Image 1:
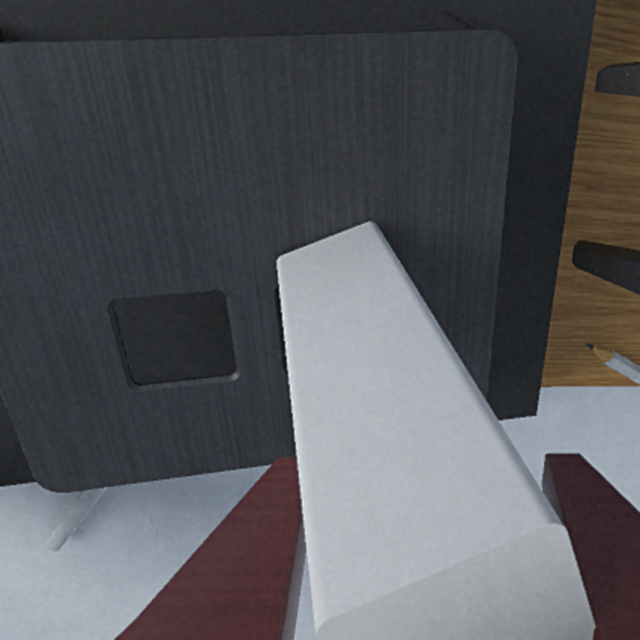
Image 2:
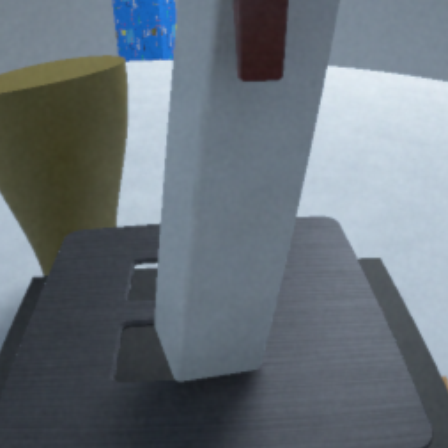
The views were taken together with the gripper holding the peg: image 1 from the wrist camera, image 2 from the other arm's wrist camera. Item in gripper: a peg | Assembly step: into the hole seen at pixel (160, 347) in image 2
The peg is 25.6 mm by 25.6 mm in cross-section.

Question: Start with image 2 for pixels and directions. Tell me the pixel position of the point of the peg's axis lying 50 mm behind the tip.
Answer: (229, 183)

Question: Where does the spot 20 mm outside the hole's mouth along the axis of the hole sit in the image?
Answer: (152, 292)

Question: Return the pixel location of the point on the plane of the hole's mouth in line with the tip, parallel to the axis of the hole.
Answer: (206, 351)

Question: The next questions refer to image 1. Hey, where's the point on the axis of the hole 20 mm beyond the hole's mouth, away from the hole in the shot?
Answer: (341, 373)

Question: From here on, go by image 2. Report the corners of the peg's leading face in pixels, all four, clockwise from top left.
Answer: (153, 322), (232, 312), (263, 368), (175, 382)

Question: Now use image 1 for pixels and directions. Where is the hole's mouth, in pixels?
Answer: (333, 325)

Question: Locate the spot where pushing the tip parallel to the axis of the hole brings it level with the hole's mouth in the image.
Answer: (342, 279)

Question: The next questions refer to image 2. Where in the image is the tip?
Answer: (206, 344)

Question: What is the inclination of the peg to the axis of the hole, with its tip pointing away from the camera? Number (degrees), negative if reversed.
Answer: +2

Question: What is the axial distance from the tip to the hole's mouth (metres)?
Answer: 0.0028 m

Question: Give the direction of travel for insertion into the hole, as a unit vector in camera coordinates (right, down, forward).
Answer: [0.06, 0.76, 0.64]

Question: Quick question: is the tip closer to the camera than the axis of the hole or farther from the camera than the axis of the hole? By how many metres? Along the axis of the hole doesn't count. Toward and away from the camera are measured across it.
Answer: closer, 0.0041 m

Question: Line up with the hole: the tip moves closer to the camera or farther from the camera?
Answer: farther

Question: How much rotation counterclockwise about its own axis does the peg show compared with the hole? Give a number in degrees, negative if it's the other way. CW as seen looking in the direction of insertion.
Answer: +17

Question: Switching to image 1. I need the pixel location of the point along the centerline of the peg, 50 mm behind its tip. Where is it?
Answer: (379, 387)

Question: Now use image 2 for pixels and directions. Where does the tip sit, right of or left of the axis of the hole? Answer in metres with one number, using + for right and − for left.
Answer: +0.0134

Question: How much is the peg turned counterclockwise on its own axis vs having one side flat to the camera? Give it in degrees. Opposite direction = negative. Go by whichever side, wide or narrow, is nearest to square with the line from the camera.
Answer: +23

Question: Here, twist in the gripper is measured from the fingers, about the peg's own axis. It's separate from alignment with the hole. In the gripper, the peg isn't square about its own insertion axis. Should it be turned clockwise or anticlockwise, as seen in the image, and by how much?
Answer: clockwise, 18°

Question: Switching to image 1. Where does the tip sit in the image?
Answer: (343, 284)

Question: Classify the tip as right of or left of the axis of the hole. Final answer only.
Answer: right

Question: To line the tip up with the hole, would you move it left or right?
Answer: left
